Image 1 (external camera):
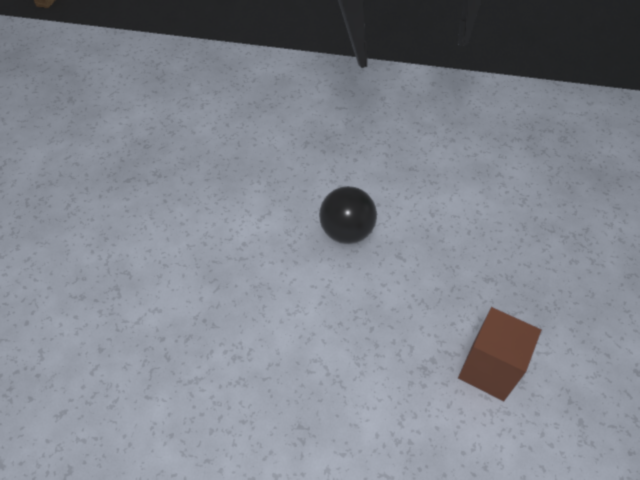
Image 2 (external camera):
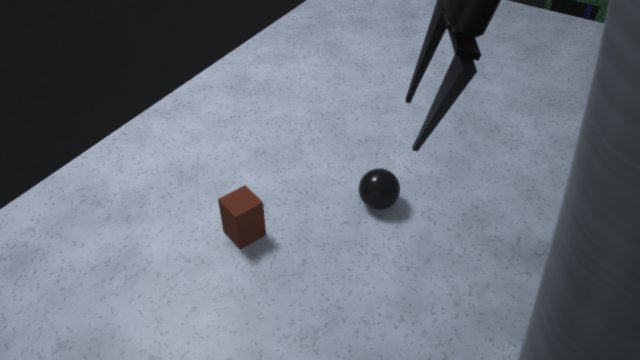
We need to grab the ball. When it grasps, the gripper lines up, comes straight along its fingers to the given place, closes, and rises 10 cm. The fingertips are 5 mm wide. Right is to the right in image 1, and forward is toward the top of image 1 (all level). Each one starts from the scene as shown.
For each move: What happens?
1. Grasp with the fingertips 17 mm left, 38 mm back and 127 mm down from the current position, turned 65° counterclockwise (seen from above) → It slips out as the fingers close.
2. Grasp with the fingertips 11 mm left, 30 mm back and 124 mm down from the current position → A finger hits the ball on the way in.
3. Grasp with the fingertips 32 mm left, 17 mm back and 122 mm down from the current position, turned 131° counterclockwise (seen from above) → It slips out as the fingers close.
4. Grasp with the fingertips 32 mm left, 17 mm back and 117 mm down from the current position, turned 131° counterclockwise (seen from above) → It slips out as the fingers close.
